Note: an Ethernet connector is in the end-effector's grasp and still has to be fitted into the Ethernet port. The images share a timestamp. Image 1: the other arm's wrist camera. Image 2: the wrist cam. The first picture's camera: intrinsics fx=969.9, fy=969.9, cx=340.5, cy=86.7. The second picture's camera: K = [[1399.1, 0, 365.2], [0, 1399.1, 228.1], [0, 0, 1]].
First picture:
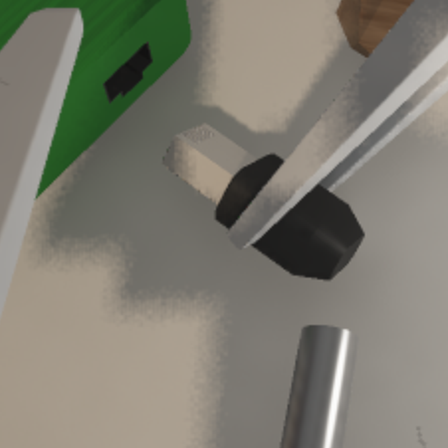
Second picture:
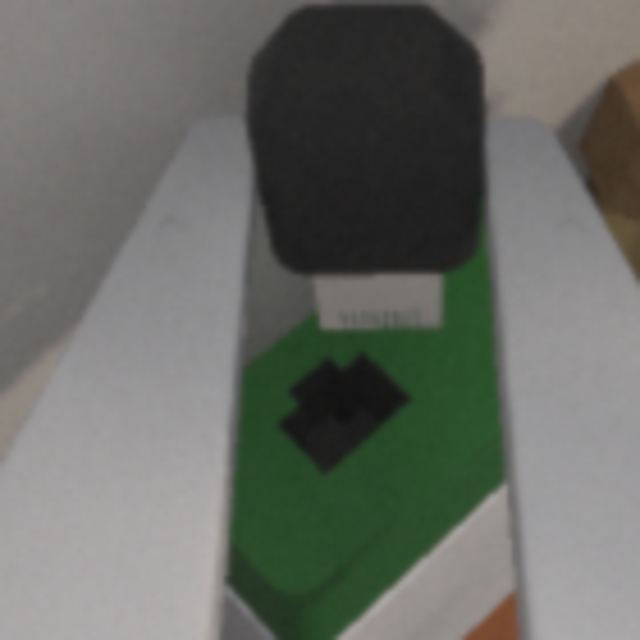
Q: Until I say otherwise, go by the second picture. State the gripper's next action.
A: Tilt the Ethernet connector's rear end 3 deg to the right, pivoting on its tip. Turn it 43 deg anticlockwise, as seen from its rear end. Shift the Ethernet connector 3.9 mm to the left and 3.4 mm nearer to the camera. Then slide it straight in.
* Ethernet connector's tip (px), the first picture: [183, 142]
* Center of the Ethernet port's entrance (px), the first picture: [128, 72]
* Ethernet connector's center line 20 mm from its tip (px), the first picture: [264, 198]
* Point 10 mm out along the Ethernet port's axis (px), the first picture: [165, 98]
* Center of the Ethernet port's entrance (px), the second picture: [344, 411]
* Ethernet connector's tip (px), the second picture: [381, 298]
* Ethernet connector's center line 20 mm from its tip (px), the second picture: [372, 187]
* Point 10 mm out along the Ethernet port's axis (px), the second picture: [343, 372]
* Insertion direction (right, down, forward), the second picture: [0.00, 0.51, 0.86]
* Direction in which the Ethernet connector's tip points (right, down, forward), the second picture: [0.05, 0.52, 0.85]
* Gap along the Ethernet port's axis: 19.5 mm
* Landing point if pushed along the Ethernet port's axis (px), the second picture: [380, 382]
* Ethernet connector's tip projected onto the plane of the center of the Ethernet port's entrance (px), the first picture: [110, 89]
